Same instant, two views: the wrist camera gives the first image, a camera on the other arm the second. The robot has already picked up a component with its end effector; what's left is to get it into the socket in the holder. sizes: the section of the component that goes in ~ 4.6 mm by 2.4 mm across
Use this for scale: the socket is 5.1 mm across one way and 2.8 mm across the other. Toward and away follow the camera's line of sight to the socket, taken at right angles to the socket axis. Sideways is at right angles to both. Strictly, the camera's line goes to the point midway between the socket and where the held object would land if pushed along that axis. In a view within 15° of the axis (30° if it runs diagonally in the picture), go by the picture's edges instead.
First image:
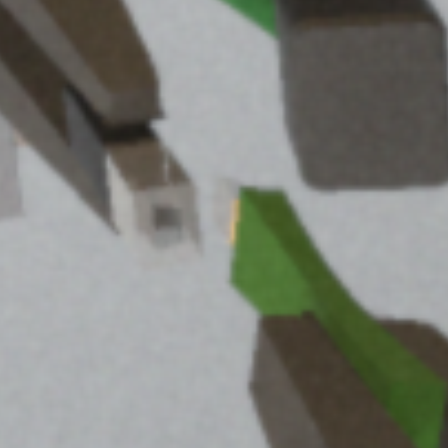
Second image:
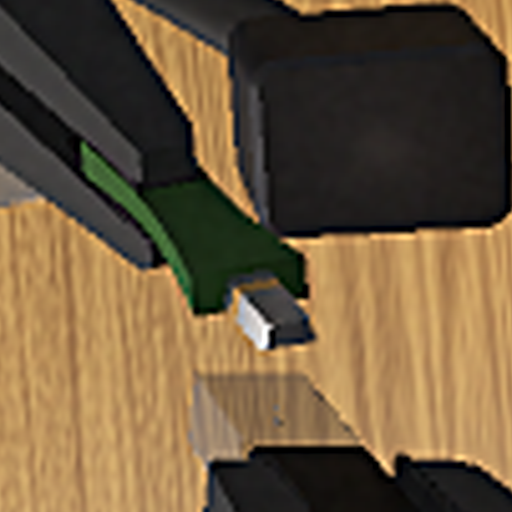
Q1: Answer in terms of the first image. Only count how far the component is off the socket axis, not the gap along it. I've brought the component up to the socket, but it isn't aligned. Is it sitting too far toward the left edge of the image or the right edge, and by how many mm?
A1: The right edge, 6.3 mm
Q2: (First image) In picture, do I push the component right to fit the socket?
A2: No
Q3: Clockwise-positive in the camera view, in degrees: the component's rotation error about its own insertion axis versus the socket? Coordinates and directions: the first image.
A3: 11°
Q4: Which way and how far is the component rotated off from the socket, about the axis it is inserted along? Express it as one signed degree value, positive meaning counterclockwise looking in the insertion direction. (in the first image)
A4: -11°
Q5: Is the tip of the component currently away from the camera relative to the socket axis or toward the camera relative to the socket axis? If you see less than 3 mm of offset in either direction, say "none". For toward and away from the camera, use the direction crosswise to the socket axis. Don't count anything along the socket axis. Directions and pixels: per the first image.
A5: none
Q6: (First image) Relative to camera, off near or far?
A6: Near
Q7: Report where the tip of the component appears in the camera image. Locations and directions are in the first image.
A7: (224, 194)
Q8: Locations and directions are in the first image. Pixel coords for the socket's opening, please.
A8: (168, 226)
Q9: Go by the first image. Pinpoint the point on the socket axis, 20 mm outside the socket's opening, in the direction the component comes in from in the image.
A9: (243, 342)
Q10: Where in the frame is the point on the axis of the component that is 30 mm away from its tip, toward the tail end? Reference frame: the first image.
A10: (359, 374)
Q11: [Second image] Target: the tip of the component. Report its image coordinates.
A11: (290, 334)
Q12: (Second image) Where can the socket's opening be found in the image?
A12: (246, 407)
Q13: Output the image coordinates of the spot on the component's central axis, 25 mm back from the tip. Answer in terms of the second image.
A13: (178, 204)
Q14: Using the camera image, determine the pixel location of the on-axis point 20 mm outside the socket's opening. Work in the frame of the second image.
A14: (156, 288)
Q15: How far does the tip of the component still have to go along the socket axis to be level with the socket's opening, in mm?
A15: 2.2 mm
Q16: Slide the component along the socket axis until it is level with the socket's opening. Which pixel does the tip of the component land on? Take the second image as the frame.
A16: (302, 348)
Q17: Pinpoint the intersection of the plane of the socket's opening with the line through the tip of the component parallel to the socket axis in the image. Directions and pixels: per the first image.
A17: (216, 183)
